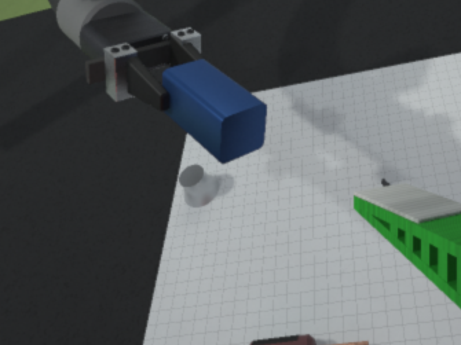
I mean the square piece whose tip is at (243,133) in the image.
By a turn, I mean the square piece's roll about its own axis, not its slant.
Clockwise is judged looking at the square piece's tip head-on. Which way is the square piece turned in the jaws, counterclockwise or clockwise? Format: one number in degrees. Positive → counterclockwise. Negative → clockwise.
-0.5
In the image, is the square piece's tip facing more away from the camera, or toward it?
toward
